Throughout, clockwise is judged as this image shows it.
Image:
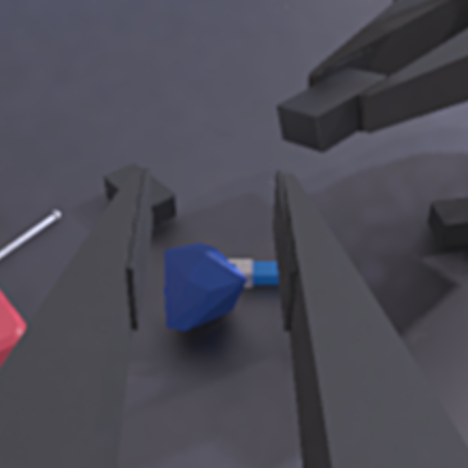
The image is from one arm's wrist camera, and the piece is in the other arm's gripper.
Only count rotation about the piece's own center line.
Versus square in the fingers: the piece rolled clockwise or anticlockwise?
anticlockwise

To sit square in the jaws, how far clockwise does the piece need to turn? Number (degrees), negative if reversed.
7.4
